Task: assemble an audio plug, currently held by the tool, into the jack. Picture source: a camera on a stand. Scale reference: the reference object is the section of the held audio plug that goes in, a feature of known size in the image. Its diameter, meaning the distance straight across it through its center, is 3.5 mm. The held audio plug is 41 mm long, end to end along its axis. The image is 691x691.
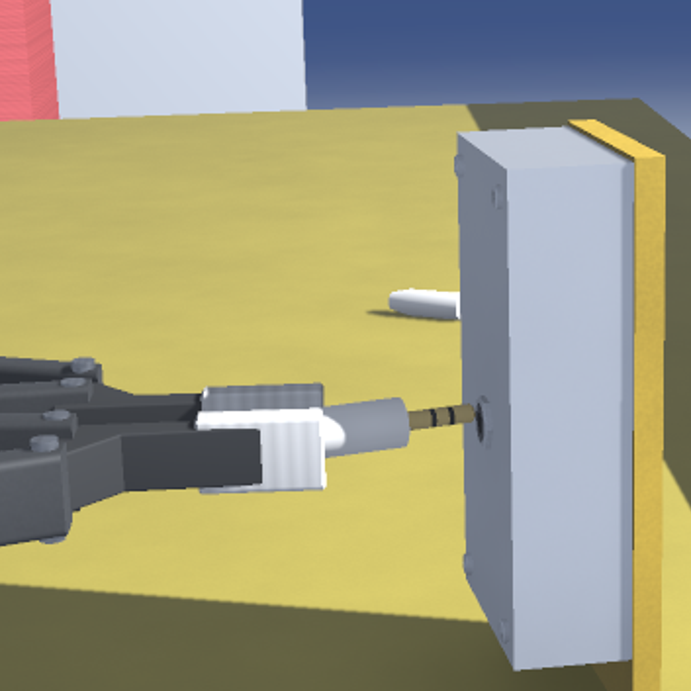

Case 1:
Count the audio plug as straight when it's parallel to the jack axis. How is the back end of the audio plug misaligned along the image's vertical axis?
Tilted down
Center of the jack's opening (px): (479, 422)
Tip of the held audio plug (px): (472, 412)
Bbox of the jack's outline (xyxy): [477, 411, 482, 433]
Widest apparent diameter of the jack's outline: 22 px
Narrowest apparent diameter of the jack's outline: 4 px
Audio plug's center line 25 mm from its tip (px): (343, 429)
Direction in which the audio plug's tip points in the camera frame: [0.95, -0.13, 0.30]
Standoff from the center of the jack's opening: 1.3 mm
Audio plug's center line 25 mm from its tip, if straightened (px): (338, 422)
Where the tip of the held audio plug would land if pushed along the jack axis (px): (479, 412)
